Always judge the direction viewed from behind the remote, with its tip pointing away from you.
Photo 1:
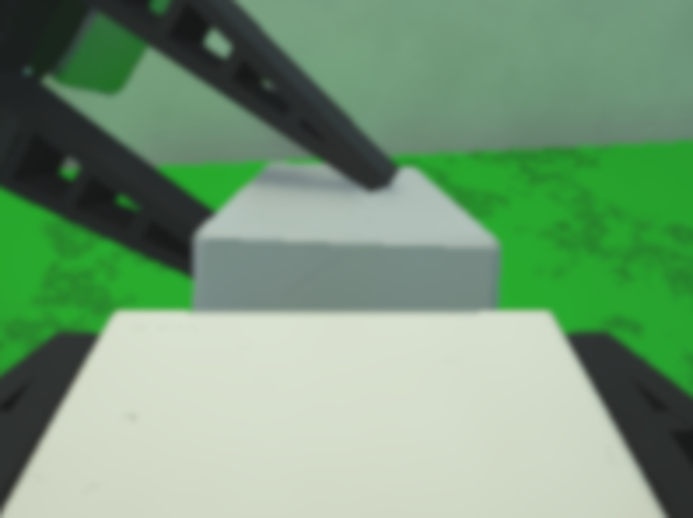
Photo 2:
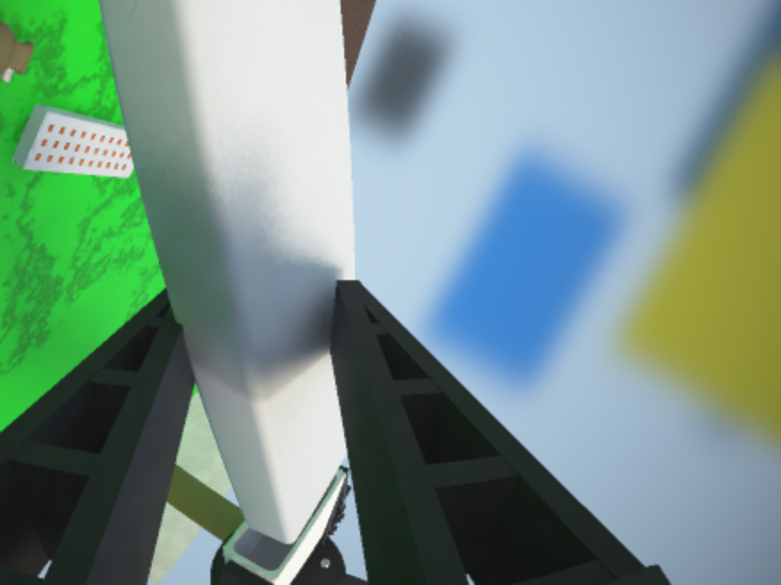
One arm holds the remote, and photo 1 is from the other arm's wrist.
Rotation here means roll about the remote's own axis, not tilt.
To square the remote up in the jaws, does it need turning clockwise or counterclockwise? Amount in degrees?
29° counterclockwise

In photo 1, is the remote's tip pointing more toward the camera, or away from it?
toward

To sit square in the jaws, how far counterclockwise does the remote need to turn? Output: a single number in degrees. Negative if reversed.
29
